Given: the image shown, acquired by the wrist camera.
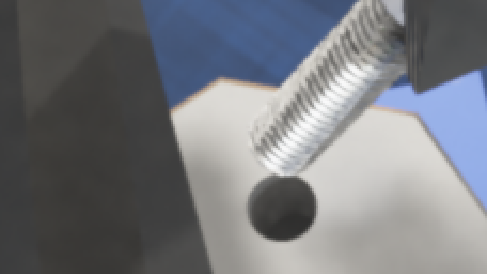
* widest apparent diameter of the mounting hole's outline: 71 px
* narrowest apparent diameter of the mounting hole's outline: 69 px
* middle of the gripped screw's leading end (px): [280, 143]
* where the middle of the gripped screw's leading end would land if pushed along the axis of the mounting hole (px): [298, 202]
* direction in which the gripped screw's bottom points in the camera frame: [-0.44, 0.40, 0.81]
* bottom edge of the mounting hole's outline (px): [281, 242]
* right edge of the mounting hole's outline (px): [317, 206]
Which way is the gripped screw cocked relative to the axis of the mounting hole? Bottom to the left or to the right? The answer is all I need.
left
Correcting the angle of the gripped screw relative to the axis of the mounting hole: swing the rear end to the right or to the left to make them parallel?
left
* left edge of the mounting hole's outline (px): [246, 207]
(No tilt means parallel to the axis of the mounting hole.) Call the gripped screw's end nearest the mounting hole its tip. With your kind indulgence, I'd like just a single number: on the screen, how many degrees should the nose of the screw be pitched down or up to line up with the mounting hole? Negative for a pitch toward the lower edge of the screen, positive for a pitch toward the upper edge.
+12°
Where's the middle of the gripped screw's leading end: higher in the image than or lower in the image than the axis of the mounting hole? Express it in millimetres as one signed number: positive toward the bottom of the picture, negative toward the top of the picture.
-0.6
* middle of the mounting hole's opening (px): [282, 207]
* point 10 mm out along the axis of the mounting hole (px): [275, 187]
